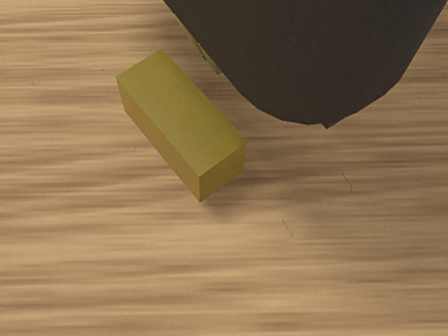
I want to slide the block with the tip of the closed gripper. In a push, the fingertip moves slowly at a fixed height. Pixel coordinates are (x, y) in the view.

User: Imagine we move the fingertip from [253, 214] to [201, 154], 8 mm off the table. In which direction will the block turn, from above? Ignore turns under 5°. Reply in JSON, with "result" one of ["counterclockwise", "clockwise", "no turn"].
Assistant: {"result": "no turn"}
